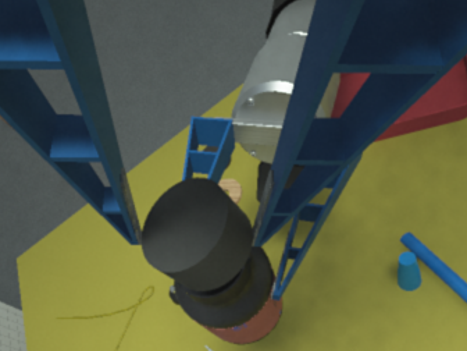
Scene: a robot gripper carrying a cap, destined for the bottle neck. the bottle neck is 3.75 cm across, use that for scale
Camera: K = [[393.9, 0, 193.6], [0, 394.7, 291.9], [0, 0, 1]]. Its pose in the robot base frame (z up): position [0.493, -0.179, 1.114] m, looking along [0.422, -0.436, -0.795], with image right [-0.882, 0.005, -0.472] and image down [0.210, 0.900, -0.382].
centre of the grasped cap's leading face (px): (210, 246)
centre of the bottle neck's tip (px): (207, 260)
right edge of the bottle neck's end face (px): (243, 255)
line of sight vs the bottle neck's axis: 26°
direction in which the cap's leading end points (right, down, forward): [0.54, 0.32, 0.78]
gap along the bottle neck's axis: 17 mm
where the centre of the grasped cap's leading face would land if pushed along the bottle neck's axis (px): (220, 260)
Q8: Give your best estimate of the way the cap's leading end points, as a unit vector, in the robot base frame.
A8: [-0.08, -0.05, -1.00]
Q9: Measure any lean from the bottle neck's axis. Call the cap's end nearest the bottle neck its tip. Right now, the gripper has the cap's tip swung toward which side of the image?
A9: Right
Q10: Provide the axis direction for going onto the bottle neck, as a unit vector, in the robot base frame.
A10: [0.17, -0.15, -0.97]
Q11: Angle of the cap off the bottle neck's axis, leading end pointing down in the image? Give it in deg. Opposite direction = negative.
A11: 5
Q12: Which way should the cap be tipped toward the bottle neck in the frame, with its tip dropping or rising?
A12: rising
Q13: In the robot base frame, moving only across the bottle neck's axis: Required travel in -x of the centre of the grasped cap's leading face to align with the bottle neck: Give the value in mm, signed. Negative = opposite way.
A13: -6
